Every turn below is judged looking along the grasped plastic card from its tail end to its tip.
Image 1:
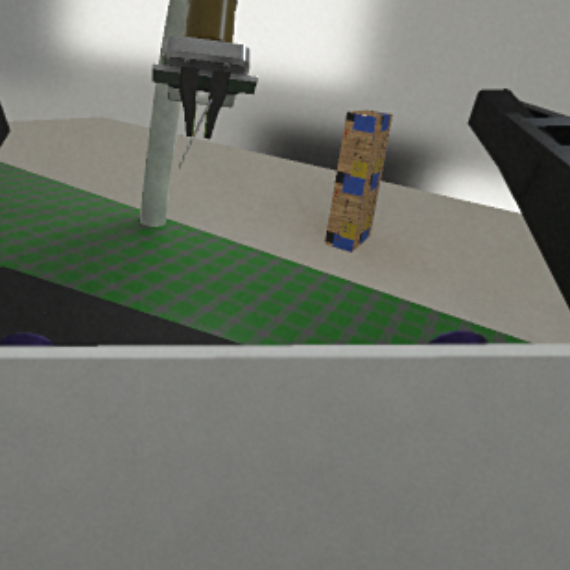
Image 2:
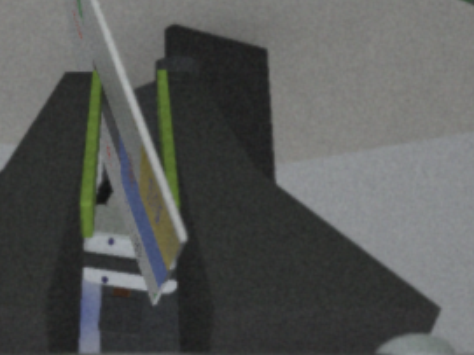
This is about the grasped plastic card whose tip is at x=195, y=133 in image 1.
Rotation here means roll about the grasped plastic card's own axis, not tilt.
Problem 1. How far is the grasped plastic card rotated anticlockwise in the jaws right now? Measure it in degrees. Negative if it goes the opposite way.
19
